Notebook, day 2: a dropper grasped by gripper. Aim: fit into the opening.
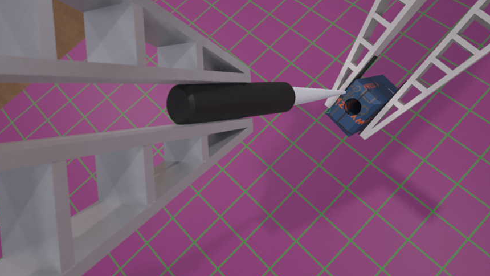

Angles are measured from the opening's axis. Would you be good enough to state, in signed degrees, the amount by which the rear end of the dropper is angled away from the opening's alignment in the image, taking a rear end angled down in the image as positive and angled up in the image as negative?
-4°
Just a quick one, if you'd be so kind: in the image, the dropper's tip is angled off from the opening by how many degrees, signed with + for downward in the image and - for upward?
+4°
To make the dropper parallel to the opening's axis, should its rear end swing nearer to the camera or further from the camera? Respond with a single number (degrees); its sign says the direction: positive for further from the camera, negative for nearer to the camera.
-5
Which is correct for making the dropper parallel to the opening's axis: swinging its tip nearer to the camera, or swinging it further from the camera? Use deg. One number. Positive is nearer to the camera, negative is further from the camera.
-5
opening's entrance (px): [352, 107]
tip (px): [344, 92]
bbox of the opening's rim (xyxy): [343, 98, 361, 115]
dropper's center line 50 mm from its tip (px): [283, 97]
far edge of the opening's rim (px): [344, 109]
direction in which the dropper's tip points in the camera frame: [0.62, -0.12, 0.78]
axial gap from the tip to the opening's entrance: 3.0 mm
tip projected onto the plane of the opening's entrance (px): [346, 91]
